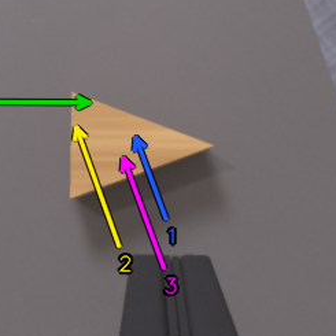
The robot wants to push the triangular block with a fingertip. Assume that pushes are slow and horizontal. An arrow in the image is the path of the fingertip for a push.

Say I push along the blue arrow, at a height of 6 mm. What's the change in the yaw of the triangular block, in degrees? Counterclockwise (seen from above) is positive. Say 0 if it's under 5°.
34
